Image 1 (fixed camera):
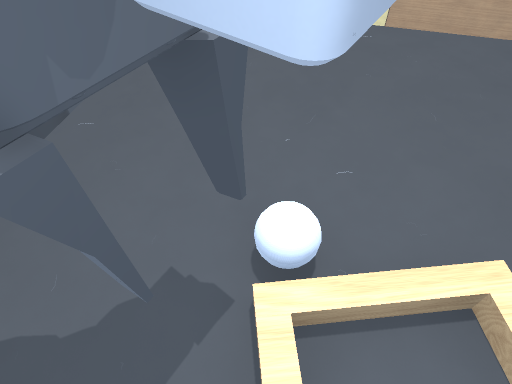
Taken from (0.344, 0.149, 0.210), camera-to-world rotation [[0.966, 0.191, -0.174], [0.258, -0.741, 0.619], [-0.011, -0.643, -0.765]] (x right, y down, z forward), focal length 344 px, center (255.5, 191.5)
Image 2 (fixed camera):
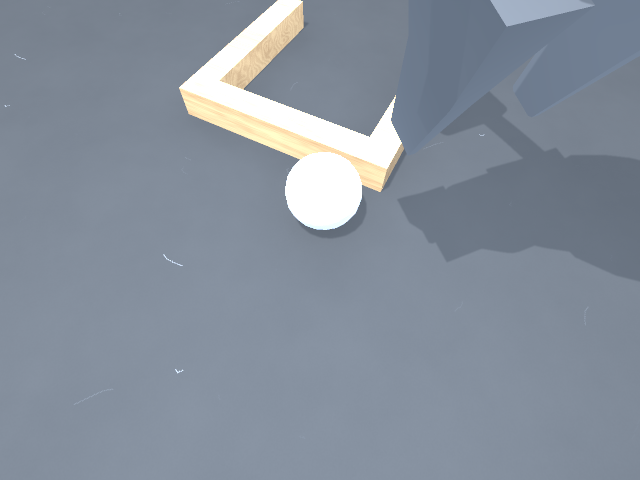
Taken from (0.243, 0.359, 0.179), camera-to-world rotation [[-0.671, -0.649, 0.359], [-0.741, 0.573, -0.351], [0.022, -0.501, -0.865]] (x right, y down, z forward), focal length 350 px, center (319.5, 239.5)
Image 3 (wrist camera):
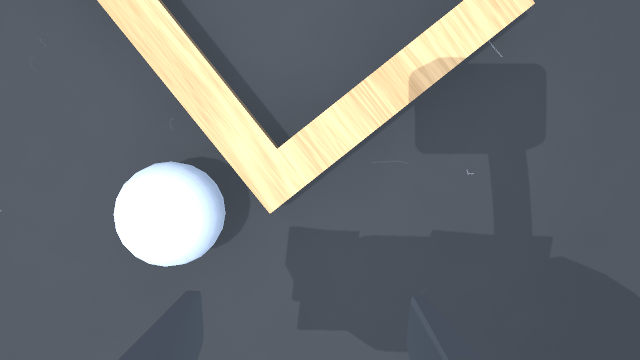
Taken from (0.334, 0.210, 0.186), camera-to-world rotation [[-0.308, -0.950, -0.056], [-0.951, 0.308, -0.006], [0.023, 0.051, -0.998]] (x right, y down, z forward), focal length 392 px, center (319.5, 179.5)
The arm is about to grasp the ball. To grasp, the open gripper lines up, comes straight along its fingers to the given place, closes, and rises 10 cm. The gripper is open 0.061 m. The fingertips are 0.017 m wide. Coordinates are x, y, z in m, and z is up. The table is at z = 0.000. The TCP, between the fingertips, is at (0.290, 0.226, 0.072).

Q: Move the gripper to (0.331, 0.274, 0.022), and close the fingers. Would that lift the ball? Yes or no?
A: Yes

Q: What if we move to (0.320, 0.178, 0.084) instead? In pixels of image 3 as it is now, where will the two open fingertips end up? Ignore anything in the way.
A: (324, 168) and (554, 175)

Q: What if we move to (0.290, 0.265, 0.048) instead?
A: (114, 322) and (286, 326)

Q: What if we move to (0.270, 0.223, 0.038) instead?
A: (250, 324) and (407, 328)
